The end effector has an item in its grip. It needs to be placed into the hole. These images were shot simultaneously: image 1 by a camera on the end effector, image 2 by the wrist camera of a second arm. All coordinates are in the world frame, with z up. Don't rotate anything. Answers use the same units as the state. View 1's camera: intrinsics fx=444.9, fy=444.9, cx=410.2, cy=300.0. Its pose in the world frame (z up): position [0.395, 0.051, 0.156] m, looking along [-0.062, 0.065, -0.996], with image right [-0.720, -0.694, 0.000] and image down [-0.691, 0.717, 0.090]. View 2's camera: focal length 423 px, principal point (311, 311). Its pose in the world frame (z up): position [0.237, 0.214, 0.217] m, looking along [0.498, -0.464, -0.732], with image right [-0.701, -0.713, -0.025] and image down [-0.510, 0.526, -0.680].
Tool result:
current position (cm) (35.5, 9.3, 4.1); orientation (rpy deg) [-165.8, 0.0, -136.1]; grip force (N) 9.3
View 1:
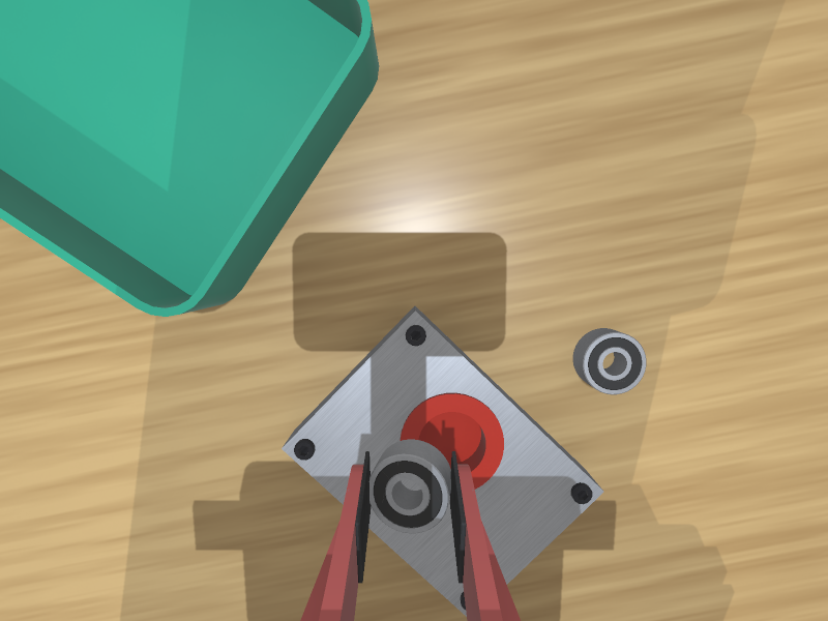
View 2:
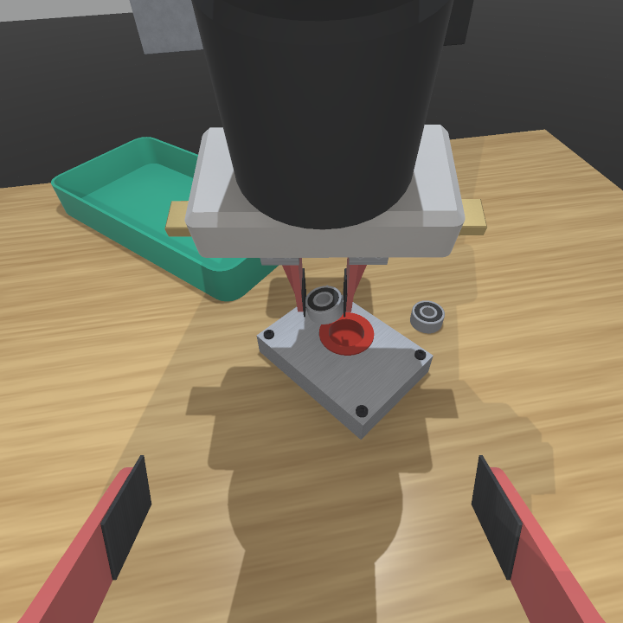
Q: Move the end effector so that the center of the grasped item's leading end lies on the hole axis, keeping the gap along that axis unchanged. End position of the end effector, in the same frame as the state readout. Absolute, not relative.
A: (34.6, 8.4, 4.1)
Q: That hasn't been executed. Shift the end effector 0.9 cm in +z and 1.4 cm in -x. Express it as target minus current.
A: (-1.4, 0.0, 0.9)
